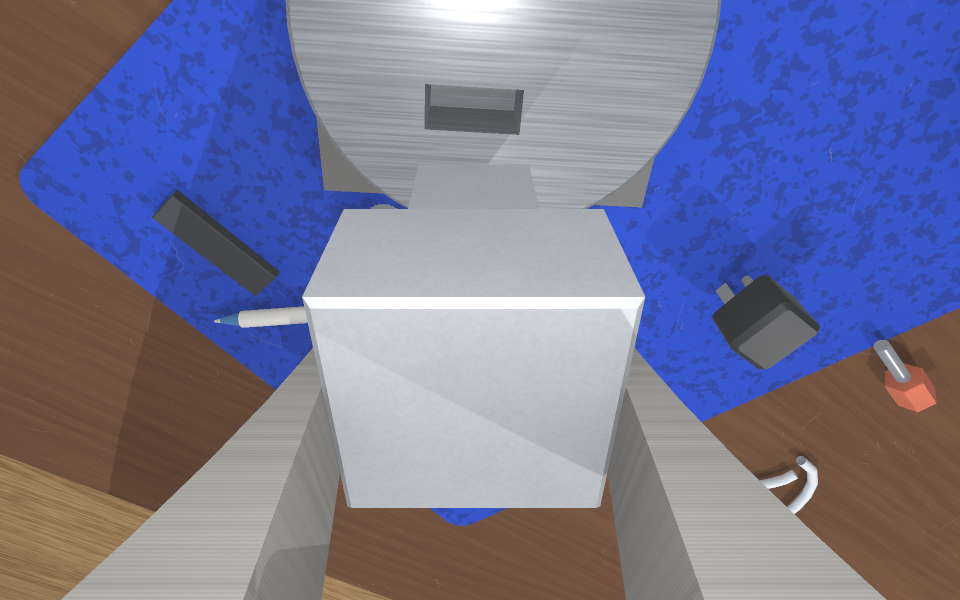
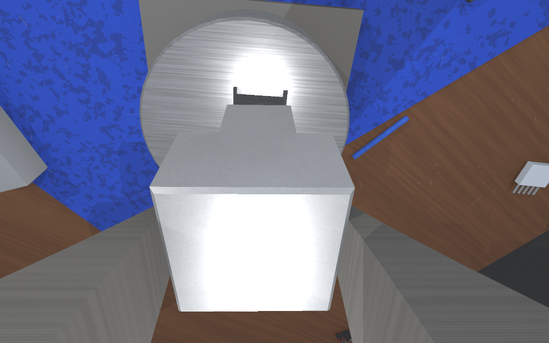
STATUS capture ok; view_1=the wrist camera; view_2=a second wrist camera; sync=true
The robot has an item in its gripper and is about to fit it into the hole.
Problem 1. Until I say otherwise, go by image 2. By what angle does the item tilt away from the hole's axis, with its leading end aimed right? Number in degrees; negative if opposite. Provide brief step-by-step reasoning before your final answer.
Leading end at [258, 115]
50 mm back along its center line: [256, 174]
If it were straight, that would be at [256, 174]
The difference has a component of 0.0 px right
At about 3.02 px/mm, that's 0.0 / 3.02 = 0.0 mm
Its back end leans asin(0.0 / 50) = 0° that way
=> 0
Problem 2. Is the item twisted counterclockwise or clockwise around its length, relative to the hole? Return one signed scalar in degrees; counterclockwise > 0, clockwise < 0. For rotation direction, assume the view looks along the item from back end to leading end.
3
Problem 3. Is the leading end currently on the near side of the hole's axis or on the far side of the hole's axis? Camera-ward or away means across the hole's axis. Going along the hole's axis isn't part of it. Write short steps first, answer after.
Image 2: leading end at [258, 115], hole at [260, 100]
Image 1: leading end at [473, 183], hole at [473, 110]
Let g be the gap along the axis, d the offset away from image 2's camera, and s the offset to the right in image 2
s ≈ -0.4 mm
In image 2 it looks 7.1 mm out along the axis: 0.34 g + 0.94 d = 7.1
In image 1 it looks 18.9 mm out along the axis: 0.26 g - 0.97 d - 0.03 s = 18.9
Solving: g = 42.9 mm, d = -8.0 mm
=> near side
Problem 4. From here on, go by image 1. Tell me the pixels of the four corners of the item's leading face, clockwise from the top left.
[423, 167], [523, 167], [522, 199], [425, 199]
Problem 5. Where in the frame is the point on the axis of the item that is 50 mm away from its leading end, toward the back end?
[473, 282]
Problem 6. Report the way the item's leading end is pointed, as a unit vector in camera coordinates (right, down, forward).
[0.00, -0.56, 0.83]
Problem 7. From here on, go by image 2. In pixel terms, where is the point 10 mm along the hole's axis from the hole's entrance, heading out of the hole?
[259, 106]
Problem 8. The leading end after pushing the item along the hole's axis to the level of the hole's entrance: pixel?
[259, 87]
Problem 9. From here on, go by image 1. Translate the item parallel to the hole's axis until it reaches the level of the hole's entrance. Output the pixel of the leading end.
[473, 134]
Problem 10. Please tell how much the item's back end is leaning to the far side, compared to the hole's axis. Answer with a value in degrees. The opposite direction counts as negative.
0
